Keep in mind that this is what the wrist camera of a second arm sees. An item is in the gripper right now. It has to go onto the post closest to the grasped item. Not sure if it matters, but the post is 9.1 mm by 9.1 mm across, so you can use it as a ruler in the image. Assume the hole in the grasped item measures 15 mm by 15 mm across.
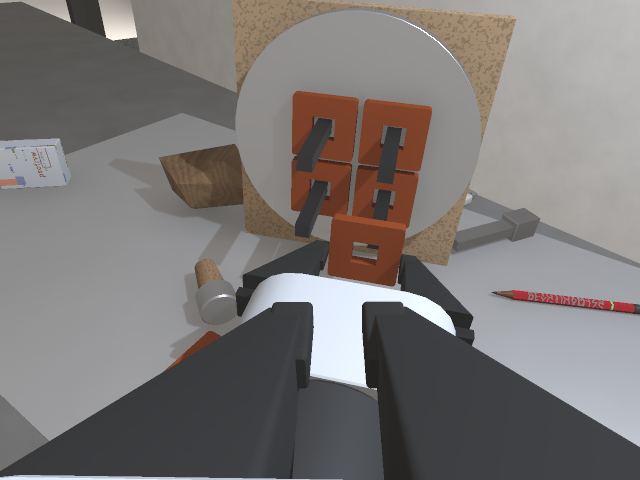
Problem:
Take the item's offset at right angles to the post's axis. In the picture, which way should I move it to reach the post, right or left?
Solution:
right
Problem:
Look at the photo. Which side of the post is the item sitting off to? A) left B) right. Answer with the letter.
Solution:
A
